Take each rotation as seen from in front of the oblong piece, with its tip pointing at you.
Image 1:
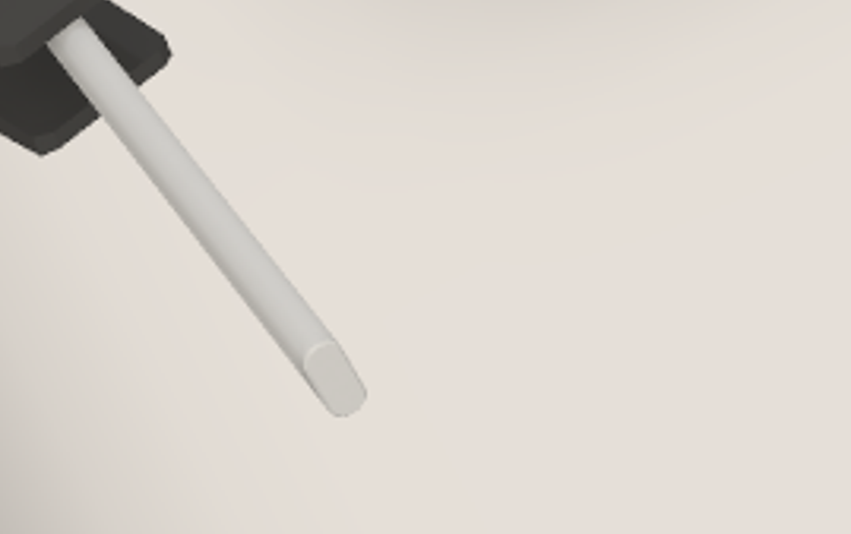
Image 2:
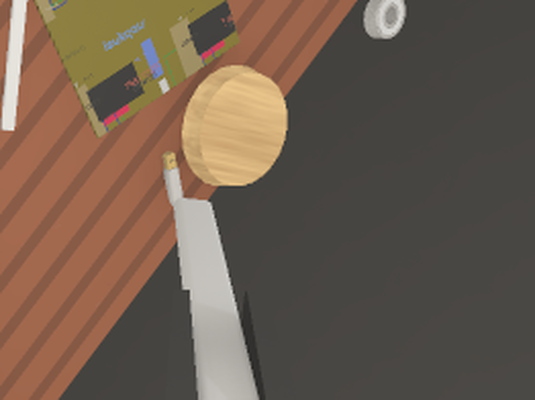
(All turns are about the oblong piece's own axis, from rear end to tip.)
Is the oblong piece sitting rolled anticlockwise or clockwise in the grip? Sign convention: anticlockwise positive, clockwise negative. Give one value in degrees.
6
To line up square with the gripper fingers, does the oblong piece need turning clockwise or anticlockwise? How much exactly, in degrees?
clockwise, 6 deg
